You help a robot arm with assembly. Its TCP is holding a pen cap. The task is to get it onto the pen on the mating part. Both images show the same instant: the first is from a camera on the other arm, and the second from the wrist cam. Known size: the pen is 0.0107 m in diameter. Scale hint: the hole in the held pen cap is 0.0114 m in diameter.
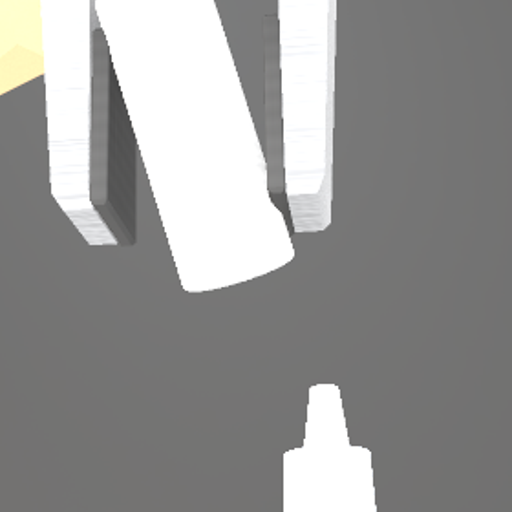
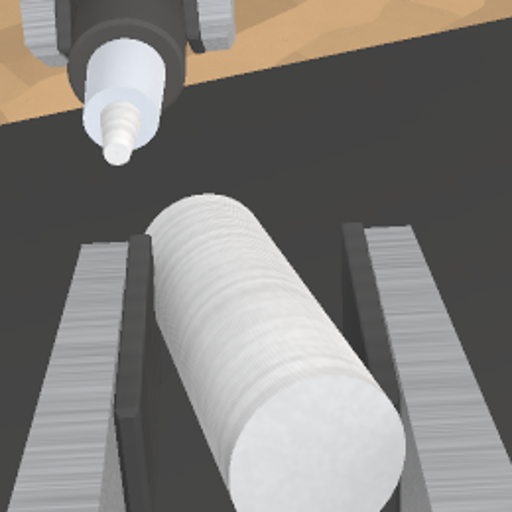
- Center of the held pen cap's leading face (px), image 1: x=239, y=273
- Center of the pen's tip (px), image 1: x=324, y=388
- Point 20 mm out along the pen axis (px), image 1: x=317, y=225
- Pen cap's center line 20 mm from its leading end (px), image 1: x=191, y=119
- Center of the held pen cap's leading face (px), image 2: x=201, y=255
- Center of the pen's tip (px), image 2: x=117, y=153
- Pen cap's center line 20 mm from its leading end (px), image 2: x=255, y=350
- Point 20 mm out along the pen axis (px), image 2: x=104, y=266
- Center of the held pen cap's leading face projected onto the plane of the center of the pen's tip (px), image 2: x=200, y=169
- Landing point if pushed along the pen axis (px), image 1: x=242, y=398

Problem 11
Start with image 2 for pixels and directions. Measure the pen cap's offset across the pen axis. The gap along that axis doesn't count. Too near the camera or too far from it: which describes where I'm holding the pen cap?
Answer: Too far from it.

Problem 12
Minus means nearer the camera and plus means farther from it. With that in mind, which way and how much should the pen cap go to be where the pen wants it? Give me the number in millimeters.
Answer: -1.7 mm

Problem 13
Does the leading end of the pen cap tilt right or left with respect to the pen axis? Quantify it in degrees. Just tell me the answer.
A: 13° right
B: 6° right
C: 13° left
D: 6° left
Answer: C

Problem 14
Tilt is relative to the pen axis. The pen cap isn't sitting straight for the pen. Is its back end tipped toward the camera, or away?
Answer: Toward

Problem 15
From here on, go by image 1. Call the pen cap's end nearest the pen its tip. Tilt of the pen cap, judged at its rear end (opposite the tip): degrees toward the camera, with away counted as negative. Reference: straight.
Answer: 12°
